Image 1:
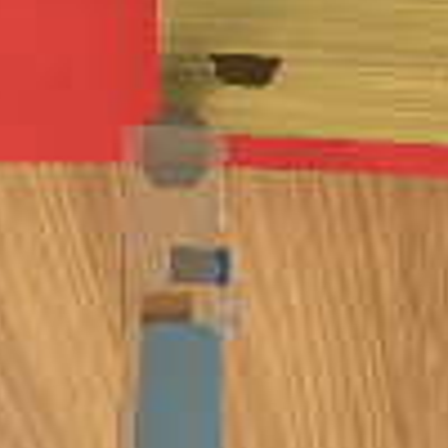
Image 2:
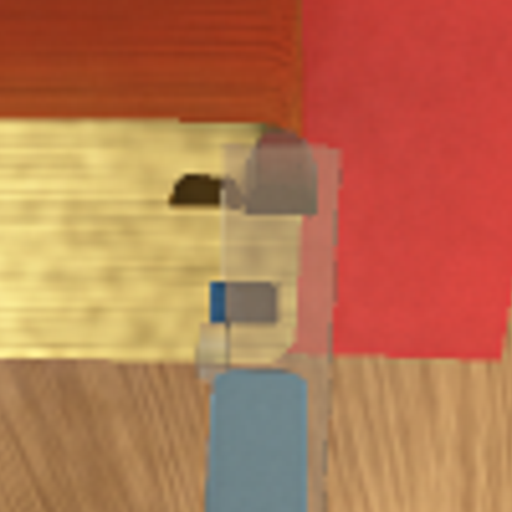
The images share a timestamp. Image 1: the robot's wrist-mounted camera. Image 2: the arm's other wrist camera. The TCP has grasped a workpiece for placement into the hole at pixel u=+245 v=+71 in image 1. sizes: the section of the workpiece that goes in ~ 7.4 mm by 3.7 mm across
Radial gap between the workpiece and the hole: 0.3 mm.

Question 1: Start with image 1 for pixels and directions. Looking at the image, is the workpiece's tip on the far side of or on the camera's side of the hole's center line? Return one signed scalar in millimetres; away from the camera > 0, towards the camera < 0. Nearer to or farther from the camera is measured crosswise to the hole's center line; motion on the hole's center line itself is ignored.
7.0
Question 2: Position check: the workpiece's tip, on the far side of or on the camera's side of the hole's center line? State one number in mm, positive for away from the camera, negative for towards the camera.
7.0
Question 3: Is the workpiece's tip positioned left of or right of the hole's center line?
Left
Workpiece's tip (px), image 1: (176, 121)
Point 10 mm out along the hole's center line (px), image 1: (246, 120)
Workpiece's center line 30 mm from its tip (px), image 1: (168, 292)
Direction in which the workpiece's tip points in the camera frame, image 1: [0.03, -0.75, 0.66]
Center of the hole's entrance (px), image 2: (206, 192)
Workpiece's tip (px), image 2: (281, 139)
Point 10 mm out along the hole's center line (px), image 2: (201, 252)
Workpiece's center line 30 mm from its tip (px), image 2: (278, 335)
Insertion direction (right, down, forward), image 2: [0.02, -0.75, 0.66]
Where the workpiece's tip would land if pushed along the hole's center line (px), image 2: (281, 138)
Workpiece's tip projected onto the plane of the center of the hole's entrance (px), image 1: (176, 120)
